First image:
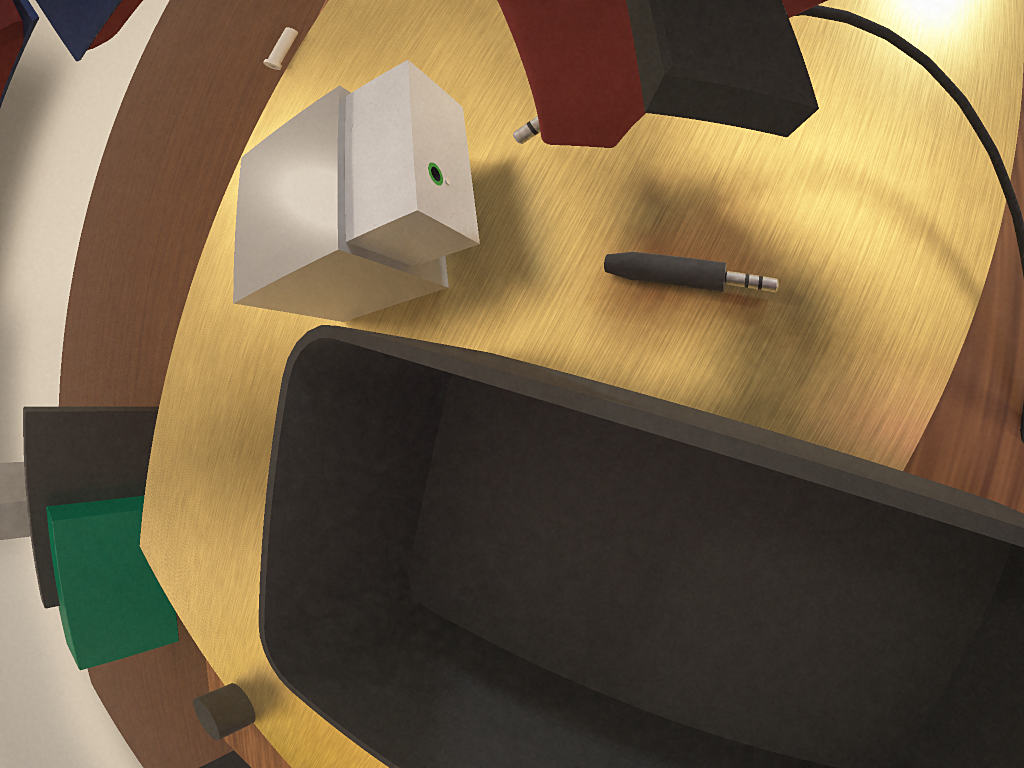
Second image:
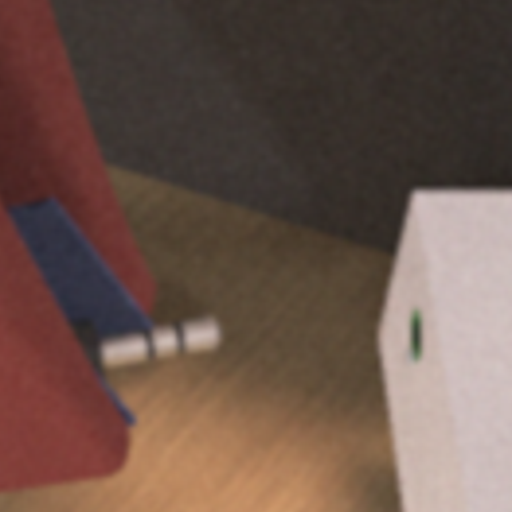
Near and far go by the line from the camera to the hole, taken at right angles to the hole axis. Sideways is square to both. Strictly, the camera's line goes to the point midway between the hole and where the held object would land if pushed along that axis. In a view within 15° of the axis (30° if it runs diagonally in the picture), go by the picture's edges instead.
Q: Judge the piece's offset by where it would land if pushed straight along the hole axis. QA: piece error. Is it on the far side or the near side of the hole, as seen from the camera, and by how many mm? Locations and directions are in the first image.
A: Near side, 1 mm
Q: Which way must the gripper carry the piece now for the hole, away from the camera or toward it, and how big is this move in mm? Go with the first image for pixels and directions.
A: Away from the camera, 1 mm.
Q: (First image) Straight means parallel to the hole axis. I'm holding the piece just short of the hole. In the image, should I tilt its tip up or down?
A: Up
